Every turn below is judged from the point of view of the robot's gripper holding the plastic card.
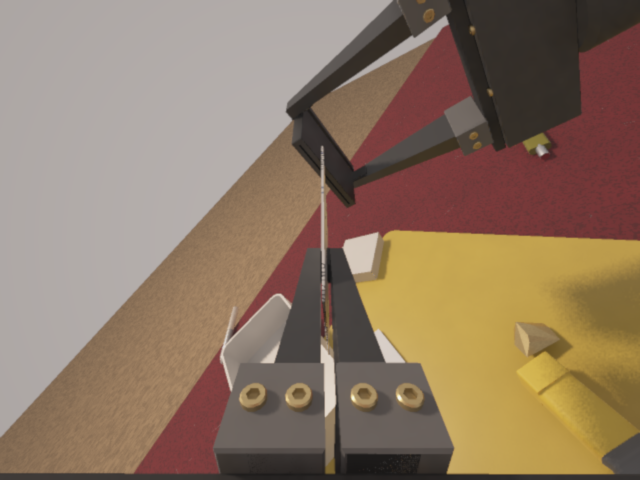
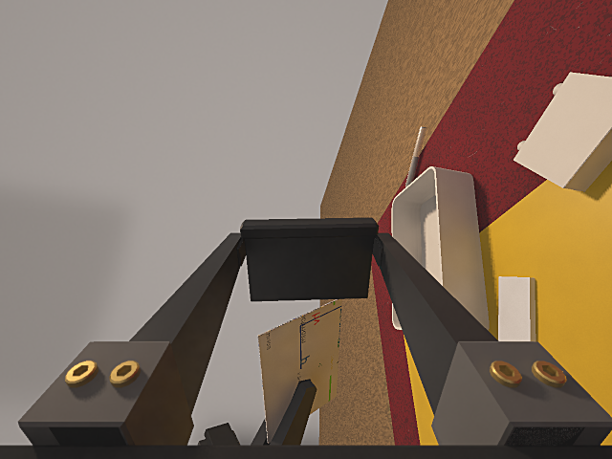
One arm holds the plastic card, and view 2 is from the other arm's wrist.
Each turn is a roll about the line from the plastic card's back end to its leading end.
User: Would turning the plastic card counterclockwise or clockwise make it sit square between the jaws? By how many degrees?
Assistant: clockwise, 3°
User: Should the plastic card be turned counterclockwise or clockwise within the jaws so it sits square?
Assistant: clockwise
